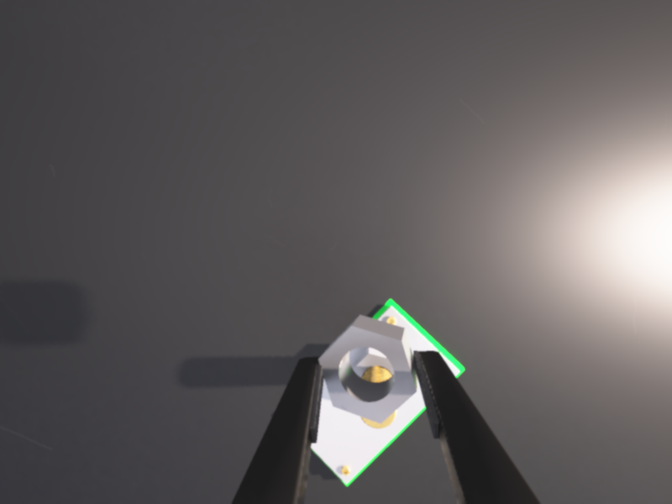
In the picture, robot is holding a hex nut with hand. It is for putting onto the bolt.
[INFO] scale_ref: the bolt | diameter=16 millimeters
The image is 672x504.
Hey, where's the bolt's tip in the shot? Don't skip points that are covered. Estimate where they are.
[377, 410]
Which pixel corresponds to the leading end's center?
[373, 357]
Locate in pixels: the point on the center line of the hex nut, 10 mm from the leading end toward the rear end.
[368, 369]
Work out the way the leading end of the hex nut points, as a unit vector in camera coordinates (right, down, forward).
[0.25, -0.07, 0.96]
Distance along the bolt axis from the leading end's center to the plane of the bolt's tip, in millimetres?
27 mm
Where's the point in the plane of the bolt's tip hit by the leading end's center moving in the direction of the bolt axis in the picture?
[374, 339]
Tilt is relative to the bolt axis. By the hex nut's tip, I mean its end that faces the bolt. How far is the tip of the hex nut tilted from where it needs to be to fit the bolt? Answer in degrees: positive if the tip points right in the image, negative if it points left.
+7.8°
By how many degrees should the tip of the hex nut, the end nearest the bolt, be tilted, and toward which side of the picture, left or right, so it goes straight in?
7.8° to the left
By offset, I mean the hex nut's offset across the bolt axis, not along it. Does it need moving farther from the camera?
Yes.
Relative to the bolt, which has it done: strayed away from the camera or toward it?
toward
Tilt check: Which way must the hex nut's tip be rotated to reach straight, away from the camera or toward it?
The tip must be rotated 5.2° away from the camera.
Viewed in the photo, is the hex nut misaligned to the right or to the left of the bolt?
Left
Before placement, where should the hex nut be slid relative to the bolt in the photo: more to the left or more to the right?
It should be slid more to the right.
